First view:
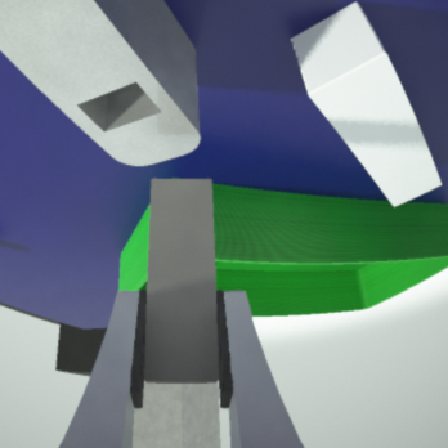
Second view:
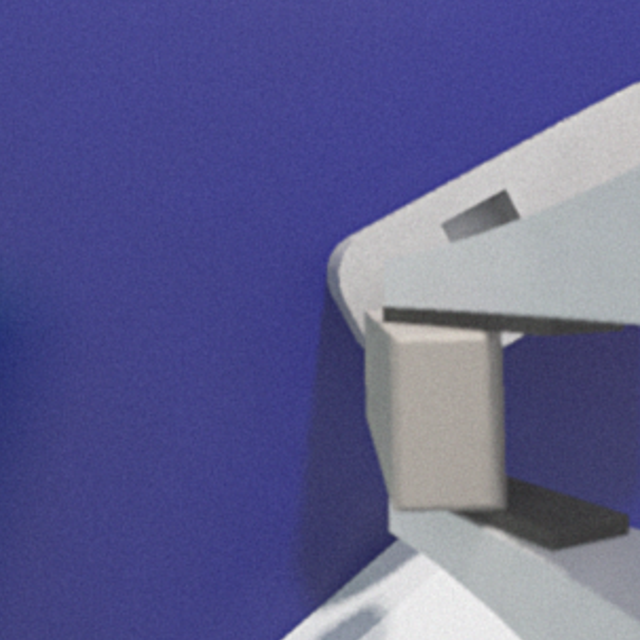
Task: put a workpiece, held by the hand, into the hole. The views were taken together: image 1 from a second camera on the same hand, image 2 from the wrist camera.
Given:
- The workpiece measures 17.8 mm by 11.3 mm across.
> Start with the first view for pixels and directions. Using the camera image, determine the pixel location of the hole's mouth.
(118, 108)
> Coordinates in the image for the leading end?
(181, 186)
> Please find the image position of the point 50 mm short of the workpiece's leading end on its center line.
(181, 350)
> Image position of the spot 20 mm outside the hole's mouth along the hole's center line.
(112, 166)
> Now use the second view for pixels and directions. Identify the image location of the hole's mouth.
(498, 254)
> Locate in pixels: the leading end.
(398, 361)
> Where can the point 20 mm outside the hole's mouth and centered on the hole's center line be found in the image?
(530, 253)
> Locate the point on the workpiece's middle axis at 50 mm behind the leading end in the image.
(437, 408)
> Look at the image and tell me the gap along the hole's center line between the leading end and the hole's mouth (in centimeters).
1.33 cm
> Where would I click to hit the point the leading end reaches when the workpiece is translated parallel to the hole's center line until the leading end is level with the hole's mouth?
(388, 353)
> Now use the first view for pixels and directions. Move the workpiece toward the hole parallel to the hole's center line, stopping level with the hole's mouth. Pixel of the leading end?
(181, 151)
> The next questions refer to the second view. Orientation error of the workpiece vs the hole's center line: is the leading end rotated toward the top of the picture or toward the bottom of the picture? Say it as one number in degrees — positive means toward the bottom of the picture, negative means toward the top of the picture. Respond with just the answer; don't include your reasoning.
1
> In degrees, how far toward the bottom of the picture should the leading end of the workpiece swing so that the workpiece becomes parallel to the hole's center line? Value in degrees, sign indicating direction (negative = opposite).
-1
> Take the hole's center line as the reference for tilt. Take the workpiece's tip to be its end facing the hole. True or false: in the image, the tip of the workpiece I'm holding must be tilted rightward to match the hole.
False
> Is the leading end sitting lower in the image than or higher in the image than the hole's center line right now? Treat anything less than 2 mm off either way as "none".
lower
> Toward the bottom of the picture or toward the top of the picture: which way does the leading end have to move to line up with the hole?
up
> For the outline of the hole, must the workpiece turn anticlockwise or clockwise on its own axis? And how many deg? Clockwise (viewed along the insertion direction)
anticlockwise, 27°
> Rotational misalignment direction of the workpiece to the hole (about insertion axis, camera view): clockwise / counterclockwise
clockwise
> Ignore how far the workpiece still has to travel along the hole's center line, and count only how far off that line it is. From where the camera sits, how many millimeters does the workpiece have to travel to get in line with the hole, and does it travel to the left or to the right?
20.9 mm, to the right
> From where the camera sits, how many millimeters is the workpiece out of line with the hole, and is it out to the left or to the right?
20.9 mm, to the left
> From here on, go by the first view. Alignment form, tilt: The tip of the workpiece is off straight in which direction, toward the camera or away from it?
The tip is off straight by 3° toward the camera.
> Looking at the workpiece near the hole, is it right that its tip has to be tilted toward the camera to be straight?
No
